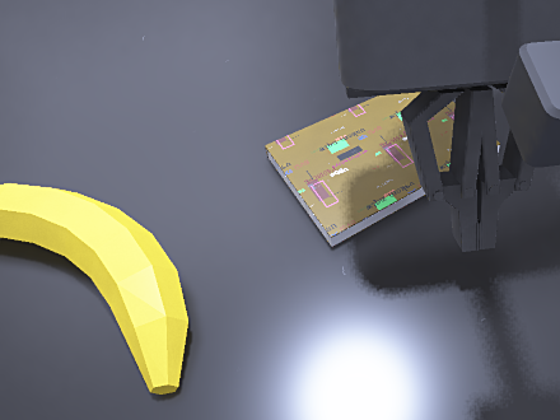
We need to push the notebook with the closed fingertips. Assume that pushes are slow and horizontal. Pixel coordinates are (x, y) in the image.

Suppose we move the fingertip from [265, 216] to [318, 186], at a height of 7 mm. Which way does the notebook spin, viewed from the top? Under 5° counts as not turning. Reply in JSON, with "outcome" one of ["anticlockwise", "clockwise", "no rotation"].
{"outcome": "no rotation"}

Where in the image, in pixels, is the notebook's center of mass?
[384, 150]
